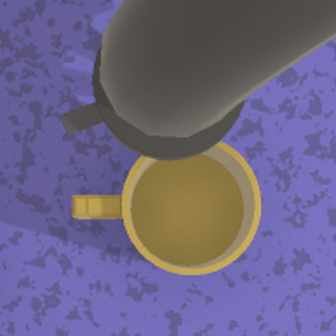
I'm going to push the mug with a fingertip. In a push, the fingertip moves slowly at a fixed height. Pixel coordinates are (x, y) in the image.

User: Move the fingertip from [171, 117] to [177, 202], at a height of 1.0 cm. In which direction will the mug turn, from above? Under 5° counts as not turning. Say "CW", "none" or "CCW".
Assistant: none
